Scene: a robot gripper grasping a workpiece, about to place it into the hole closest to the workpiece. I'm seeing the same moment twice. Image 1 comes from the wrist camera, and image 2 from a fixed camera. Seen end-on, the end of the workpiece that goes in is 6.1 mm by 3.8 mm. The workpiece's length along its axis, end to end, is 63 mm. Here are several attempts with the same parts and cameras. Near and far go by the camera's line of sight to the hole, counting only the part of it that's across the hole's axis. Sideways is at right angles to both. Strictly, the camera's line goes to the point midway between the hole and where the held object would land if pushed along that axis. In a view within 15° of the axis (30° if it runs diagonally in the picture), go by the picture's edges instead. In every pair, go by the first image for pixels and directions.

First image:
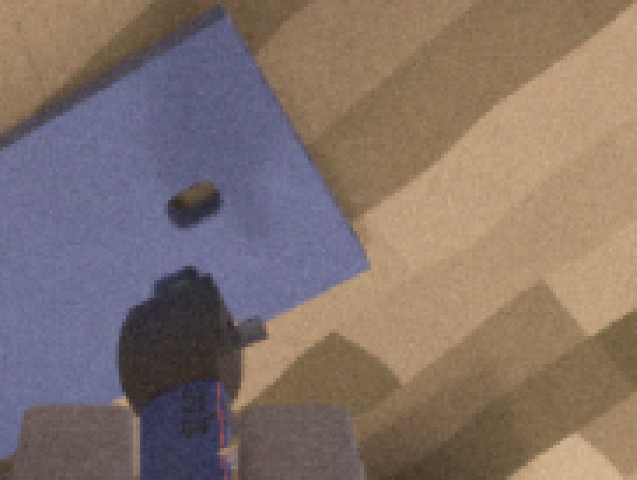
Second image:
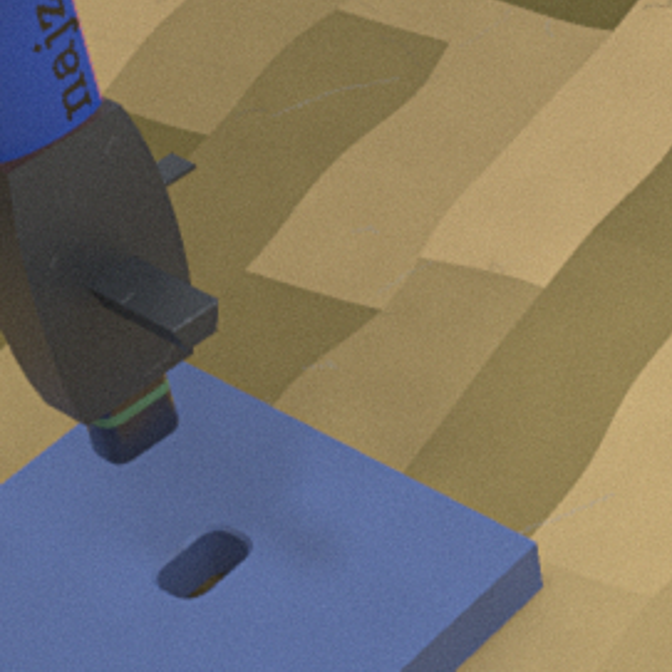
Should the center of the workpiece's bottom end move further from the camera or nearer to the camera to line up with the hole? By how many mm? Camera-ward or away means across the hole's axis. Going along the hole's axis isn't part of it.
nearer, 2 mm
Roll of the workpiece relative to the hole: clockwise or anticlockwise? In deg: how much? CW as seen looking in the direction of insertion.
clockwise, 5 degrees
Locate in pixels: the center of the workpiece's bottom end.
(178, 285)

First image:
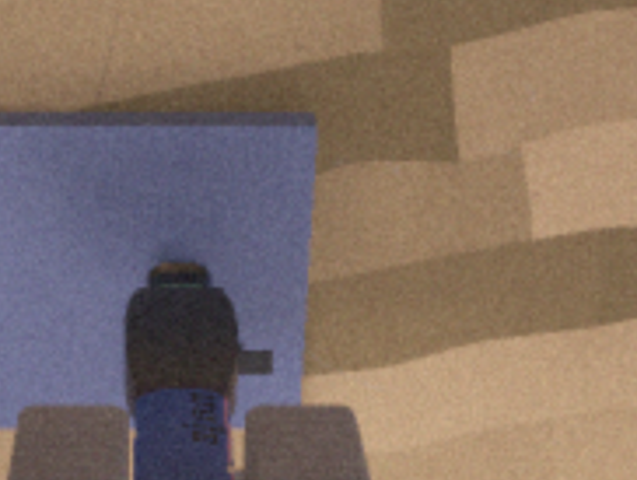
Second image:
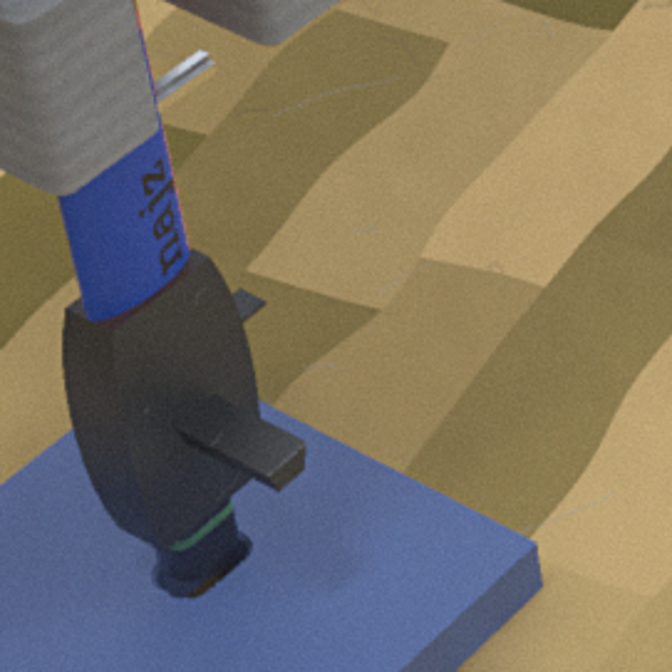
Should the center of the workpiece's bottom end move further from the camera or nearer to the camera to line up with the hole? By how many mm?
0 mm
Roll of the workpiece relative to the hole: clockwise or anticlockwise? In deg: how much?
0 degrees
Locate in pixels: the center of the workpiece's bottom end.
(178, 285)

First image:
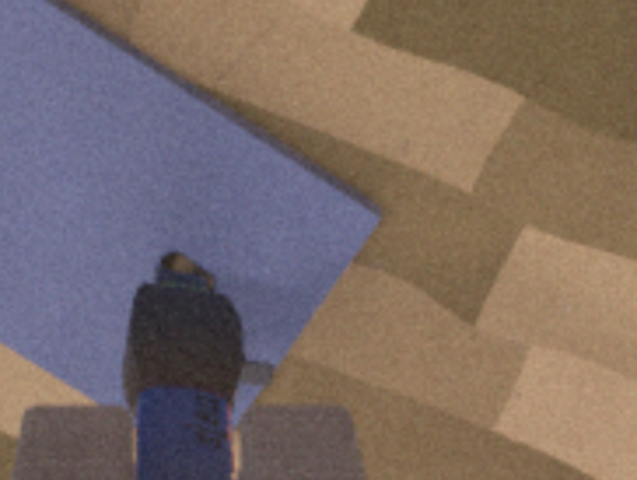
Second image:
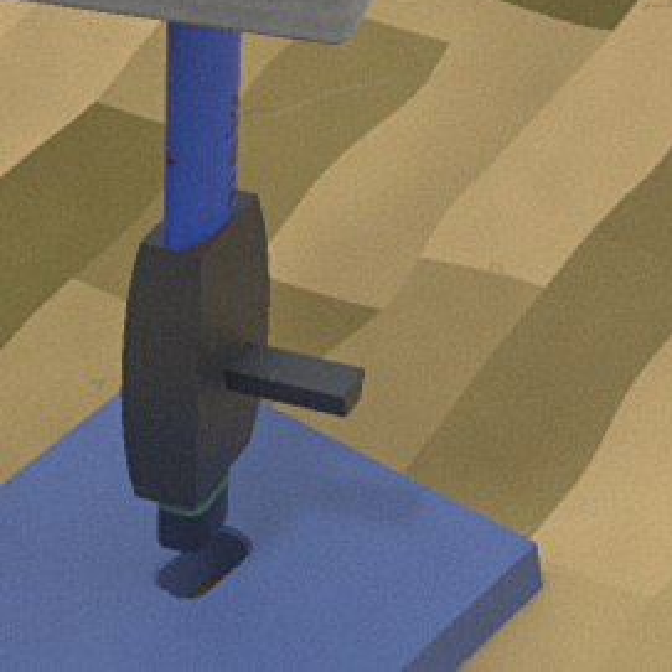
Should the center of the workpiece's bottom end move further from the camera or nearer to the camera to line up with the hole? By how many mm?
0 mm
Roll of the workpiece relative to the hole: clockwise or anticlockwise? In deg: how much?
anticlockwise, 21 degrees
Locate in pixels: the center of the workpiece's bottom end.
(180, 285)
